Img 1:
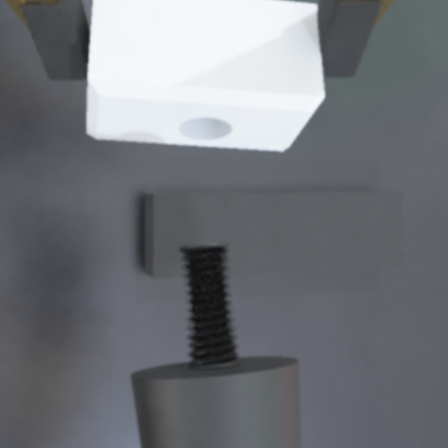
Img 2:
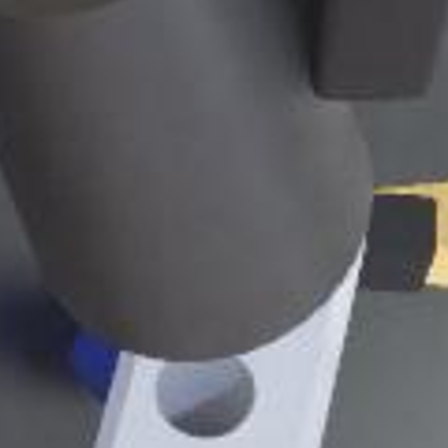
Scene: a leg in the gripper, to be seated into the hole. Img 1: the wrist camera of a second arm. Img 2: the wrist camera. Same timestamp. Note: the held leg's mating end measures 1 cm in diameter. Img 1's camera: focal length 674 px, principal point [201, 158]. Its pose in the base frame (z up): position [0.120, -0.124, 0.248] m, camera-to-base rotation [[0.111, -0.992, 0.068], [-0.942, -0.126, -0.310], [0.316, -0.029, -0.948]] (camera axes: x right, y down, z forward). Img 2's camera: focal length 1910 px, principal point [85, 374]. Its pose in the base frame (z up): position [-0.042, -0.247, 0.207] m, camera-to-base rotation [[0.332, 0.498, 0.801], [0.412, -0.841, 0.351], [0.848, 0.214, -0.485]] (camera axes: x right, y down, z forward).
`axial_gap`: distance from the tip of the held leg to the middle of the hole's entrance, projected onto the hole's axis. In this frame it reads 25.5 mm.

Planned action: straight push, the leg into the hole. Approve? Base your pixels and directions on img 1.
Not yet. Tilt the leg's back end 5 degrees left and 11 degrees closer to the camera, pivoting on its tip. Shift the leg 2 mm farther from the camera. Then guide it straight in.
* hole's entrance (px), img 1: [205, 129]
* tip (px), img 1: [203, 244]
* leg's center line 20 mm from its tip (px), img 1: [213, 352]
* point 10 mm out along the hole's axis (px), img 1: [205, 173]
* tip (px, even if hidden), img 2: [235, 291]
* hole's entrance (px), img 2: [205, 391]
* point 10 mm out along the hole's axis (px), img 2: [207, 355]
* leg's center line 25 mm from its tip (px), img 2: [193, 188]
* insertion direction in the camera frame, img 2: [0.03, 0.40, 0.92]
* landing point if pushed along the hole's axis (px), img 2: [225, 389]
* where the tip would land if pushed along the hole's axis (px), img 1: [203, 124]
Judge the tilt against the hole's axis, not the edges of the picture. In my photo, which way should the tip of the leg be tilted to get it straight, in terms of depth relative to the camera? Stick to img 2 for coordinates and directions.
Toward the camera
